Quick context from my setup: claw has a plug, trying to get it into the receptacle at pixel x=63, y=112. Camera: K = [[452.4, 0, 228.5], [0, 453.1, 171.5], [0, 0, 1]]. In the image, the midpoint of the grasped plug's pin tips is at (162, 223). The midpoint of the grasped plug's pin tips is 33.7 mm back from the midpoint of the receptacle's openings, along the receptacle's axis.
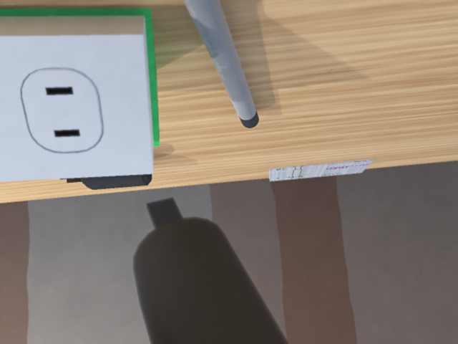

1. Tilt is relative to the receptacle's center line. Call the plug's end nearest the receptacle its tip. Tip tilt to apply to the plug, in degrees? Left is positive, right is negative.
-12.6°
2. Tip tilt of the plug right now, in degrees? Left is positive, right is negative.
+12.6°
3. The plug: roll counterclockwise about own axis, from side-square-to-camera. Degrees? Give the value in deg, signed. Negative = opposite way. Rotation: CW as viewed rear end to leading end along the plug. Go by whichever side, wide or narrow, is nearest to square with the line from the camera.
-12.0
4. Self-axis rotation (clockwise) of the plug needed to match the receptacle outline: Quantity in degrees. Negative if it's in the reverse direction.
+2.6
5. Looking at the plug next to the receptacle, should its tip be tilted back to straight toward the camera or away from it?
Its tip should be tilted back toward the camera.
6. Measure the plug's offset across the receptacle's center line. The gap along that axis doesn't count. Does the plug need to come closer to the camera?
Yes.
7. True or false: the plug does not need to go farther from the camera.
True
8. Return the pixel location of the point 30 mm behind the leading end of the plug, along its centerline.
(201, 316)
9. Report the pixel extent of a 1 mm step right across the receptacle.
3.8
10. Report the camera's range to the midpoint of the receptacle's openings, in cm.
13.5 cm
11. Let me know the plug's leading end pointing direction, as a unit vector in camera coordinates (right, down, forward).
[-0.36, -0.49, 0.80]
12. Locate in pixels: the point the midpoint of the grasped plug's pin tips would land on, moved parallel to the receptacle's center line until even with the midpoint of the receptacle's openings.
(160, 154)
